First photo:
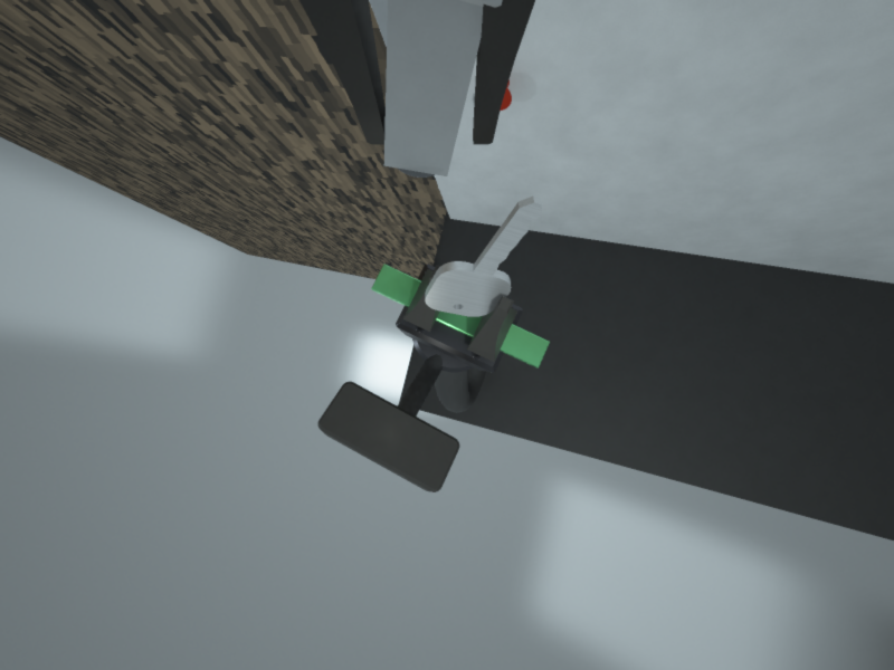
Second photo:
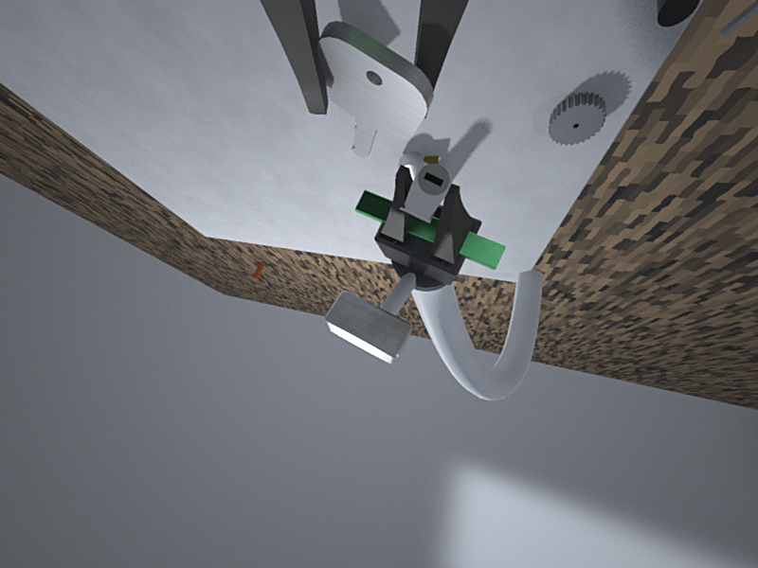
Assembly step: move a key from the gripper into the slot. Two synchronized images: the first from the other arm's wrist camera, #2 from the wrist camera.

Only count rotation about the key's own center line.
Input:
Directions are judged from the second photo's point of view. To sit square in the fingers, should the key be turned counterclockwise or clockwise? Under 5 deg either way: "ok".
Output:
counterclockwise
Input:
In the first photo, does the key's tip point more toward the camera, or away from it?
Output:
toward
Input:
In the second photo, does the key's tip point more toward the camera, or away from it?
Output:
away
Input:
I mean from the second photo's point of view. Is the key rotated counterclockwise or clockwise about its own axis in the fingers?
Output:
clockwise
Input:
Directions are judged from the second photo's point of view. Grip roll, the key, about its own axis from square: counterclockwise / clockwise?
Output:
clockwise
